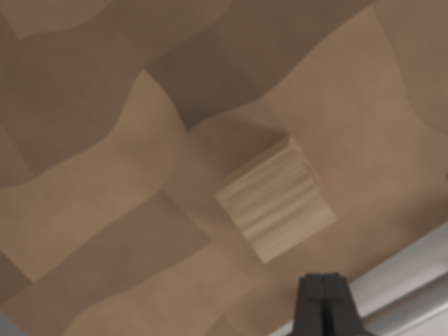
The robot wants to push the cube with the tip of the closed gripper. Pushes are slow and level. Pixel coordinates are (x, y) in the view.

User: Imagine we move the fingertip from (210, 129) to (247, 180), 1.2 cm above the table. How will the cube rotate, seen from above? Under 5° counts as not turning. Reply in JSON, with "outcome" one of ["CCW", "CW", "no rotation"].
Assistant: {"outcome": "CCW"}
